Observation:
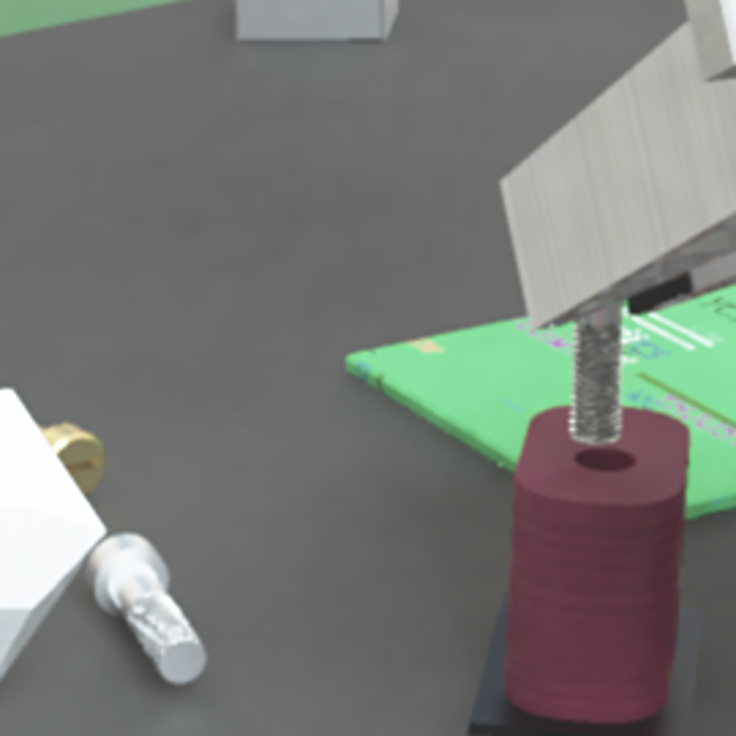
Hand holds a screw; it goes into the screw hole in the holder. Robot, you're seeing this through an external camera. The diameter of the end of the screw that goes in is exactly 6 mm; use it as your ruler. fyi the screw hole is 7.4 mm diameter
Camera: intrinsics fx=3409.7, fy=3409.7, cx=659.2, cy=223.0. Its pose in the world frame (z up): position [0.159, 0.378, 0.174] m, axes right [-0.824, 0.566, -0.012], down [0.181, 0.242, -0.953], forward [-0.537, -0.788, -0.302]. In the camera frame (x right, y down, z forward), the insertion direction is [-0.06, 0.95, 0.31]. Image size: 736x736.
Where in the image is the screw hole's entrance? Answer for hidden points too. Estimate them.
[605, 459]
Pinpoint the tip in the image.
[595, 436]
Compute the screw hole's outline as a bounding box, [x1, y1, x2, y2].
[573, 447, 636, 471]
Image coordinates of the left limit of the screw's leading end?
[570, 435]
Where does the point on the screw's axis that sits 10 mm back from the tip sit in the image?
[597, 355]
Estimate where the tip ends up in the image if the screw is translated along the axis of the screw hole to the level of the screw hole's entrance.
[594, 460]
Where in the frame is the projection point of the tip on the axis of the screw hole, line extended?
[606, 435]
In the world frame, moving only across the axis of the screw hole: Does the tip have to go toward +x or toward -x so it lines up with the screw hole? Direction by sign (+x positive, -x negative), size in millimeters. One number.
-1
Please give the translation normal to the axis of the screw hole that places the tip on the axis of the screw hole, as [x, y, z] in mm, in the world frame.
[-1.4, 0.3, -0.1]
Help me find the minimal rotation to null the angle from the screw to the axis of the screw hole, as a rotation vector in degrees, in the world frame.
[-2, -1, 0]
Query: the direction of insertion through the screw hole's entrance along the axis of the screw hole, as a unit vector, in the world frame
[0.06, -0.05, -1.00]
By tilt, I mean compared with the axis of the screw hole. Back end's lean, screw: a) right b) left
b
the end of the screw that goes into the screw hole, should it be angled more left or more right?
left
